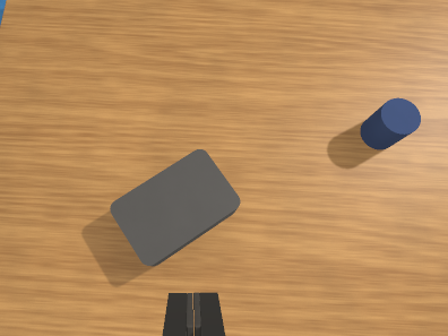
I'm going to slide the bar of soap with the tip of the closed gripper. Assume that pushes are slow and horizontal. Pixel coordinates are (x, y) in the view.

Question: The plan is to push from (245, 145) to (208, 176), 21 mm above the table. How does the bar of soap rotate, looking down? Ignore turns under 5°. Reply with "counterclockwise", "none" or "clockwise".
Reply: none
